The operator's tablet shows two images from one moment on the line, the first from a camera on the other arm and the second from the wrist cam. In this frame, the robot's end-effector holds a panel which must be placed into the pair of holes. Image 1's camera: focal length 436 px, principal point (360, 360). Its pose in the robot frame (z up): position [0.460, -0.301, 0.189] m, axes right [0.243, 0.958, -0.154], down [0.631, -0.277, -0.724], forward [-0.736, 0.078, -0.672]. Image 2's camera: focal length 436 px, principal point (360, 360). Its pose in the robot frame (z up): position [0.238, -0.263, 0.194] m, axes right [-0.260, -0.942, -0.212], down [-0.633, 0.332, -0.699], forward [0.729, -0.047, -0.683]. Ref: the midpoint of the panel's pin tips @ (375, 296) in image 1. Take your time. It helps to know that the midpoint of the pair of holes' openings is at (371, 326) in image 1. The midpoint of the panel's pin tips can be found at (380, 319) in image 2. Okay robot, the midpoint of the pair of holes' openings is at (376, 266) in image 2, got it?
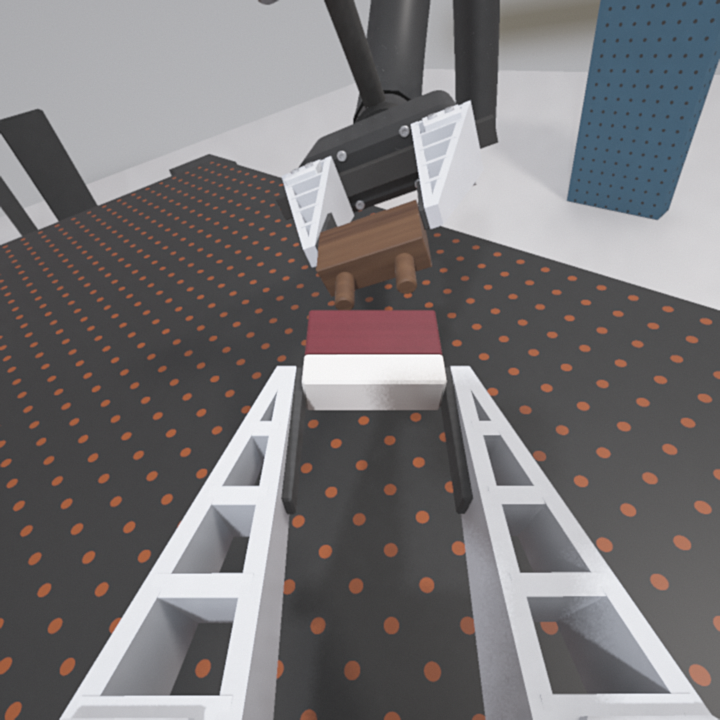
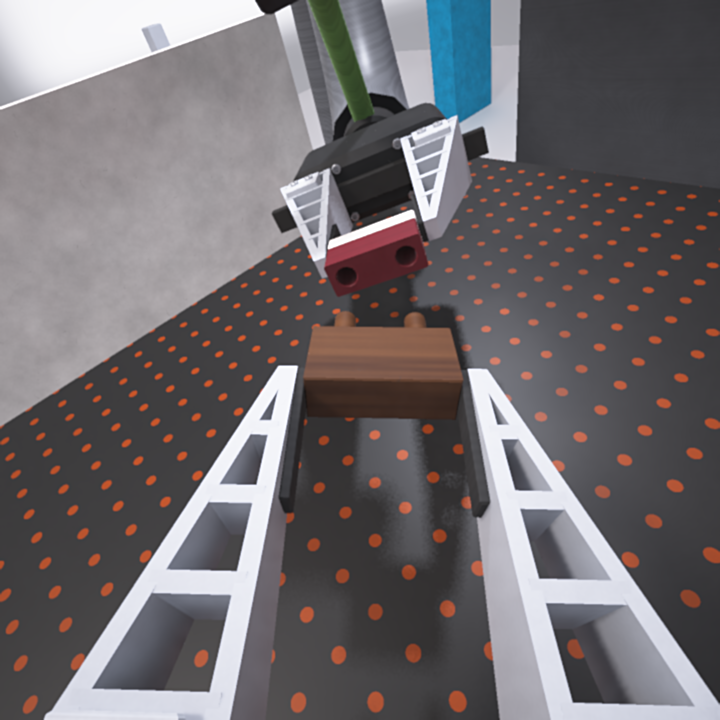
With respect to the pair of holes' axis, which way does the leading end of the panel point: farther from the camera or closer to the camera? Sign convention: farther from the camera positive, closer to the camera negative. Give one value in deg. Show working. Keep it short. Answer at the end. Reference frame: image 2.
Leading end at (380, 319)
30 mm back along its center line: (381, 381)
If it were straight, that would be at (381, 381)
The difference has a component of 0.0 px closer to the camera
At about 2.96 px/mm, that's 0.0 / 2.96 = 0.0 mm
Its tail end leans asin(0.0 / 30) = 0° that way
=> 0
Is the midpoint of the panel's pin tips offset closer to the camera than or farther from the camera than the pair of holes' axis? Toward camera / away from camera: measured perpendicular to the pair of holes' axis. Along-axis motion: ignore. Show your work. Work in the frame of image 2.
Image 2: leading end at (380, 319), pair of holes at (376, 266)
Image 1: leading end at (375, 296), pair of holes at (371, 326)
Let g be the gap along the axis, d the offset away from image 2's camera, and s the offset to the right in image 2
s ≈ 1.0 mm
In image 2 it looks 16.3 mm out along the axis: 0.42 g + 0.91 d - 0.01 s = 16.3
In image 1 it looks 9.6 mm out along the axis: 0.72 g - 0.67 d - 0.2 s = 9.6
Solving: g = 21.2 mm, d = 8.1 mm
=> farther
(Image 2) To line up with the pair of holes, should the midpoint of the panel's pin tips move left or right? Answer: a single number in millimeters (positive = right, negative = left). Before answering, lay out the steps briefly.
Leading end at (380, 319), pair of holes at (376, 266)
Gap along the axis ≈ 21.2 mm
Pushed straight in, it lands at (379, 287)
Its miss has a component of 2.8 px right
Scale that way ≈ 2.88 px/mm
Offset = 2.8 / 2.88 = 1.0 mm
=> -1.0
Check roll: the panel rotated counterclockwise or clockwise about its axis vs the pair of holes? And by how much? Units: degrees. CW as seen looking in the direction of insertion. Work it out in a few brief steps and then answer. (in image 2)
Across its leading end, its midline runs from (335, 319) to (424, 320)
Matched to the pair of holes, that would run from (339, 332) to (422, 306)
So it's rolled about 21° clockwise
=> clockwise, 21 deg
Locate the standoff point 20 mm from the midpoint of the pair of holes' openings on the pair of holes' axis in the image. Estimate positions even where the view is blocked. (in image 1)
(370, 280)
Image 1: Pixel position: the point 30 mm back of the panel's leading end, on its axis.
(372, 241)
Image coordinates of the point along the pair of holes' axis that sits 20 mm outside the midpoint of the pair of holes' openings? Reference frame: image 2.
(376, 295)
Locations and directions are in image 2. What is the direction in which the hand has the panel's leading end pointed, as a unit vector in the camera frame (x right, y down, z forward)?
[0.02, -0.60, 0.80]
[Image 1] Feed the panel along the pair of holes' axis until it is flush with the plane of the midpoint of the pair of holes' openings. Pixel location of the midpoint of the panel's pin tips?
(376, 345)
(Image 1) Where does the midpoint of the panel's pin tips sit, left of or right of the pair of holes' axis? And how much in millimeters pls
right, 1.3 mm
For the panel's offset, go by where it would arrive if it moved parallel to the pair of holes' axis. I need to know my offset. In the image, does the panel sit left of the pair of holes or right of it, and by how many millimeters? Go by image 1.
Right of it, 1.3 mm
